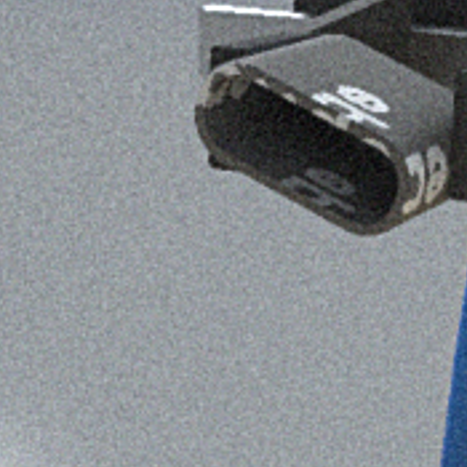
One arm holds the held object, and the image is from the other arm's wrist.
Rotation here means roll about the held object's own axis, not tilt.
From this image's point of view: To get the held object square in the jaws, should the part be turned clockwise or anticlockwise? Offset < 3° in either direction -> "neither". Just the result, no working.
Anticlockwise
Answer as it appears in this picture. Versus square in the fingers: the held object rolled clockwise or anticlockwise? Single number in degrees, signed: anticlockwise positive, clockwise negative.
-21
